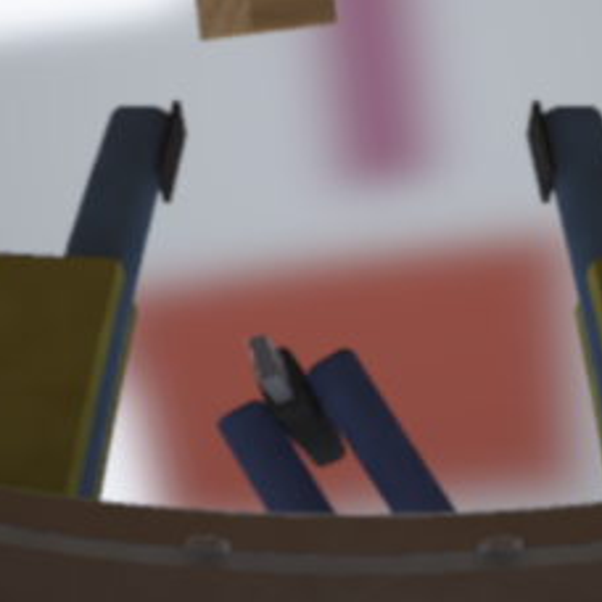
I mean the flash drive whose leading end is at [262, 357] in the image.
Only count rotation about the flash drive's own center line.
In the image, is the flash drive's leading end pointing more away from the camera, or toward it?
toward
